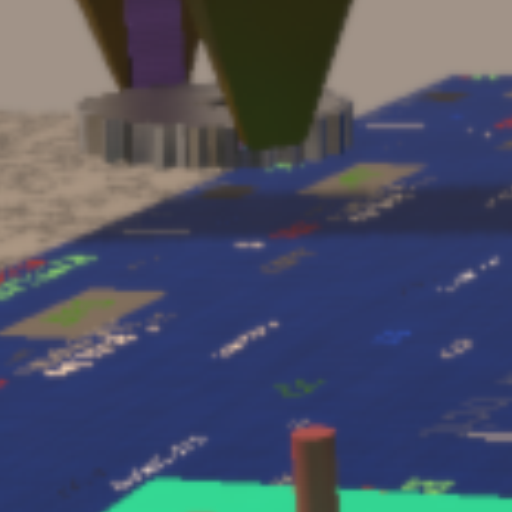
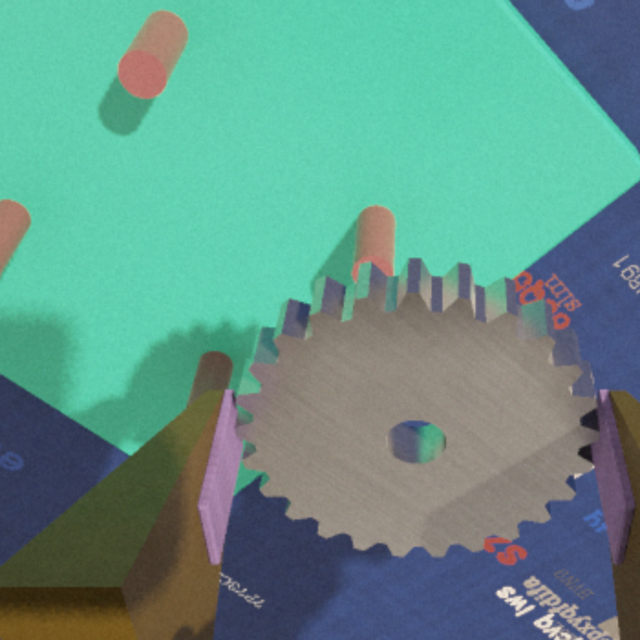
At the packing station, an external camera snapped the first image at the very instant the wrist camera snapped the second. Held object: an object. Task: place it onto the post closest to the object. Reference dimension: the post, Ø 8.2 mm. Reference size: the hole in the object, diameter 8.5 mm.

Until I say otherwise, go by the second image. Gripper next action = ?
Swing the object's rear end 2 degrees closer to the camera, pivoting on its leading end. Shift the object 8.2 mm left and 12.3 mm farther from the camera. Then guide it straight on.
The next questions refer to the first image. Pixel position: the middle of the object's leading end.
(215, 144)
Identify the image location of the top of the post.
(312, 432)
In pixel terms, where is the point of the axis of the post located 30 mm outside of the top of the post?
(303, 274)
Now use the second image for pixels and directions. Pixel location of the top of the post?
(373, 274)
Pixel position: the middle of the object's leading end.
(417, 405)
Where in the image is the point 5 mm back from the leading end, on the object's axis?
(416, 429)
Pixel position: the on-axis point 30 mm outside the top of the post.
(367, 367)
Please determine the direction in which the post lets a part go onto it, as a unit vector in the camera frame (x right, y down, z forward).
[0.00, -0.66, 0.75]
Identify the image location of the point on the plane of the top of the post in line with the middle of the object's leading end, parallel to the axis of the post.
(417, 219)
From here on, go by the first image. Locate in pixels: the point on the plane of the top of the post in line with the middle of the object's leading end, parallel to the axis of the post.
(235, 433)
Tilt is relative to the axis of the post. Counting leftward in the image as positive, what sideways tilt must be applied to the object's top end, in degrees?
3°
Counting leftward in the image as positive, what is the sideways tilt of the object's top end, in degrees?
-3°
